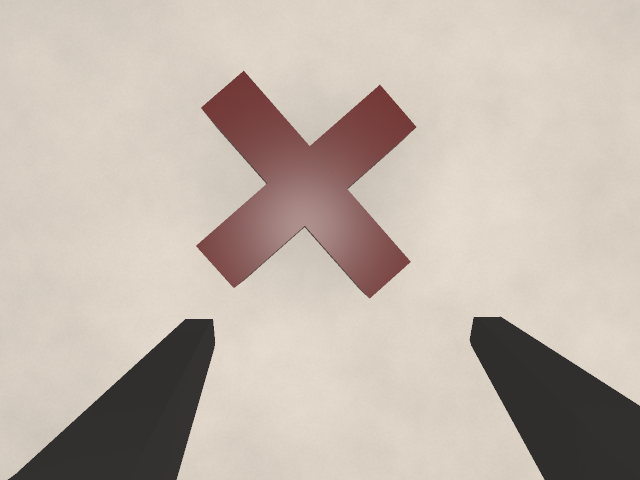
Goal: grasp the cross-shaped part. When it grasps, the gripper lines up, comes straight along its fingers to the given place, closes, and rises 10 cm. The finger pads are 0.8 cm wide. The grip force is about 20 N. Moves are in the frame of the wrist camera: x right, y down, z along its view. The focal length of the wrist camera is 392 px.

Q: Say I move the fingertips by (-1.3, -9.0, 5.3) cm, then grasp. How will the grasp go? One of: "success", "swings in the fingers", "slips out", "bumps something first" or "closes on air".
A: closes on air

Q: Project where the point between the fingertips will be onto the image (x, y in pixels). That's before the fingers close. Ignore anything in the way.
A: (301, 56)

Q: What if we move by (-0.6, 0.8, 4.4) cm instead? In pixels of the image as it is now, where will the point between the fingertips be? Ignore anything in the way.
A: (320, 322)

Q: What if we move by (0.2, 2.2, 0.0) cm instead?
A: (353, 422)
